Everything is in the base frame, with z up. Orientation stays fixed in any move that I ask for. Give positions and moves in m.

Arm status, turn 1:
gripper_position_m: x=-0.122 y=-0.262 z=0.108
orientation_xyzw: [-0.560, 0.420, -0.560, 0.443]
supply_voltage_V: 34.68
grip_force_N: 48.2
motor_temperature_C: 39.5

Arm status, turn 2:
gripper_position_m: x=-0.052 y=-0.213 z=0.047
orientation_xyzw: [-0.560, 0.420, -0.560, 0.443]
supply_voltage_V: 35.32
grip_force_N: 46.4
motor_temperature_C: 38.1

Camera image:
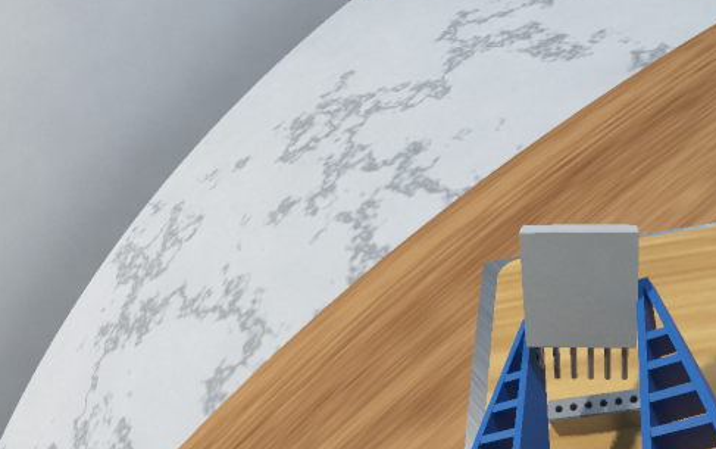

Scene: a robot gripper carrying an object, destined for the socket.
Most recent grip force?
46.4 N
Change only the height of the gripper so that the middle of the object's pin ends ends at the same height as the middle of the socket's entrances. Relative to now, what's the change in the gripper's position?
x=0.000 y=0.000 z=-0.013
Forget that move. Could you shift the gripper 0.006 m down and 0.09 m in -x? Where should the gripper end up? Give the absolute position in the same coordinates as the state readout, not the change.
x=-0.142 y=-0.213 z=0.041
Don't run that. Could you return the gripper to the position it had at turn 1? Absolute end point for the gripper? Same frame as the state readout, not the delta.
x=-0.122 y=-0.262 z=0.108
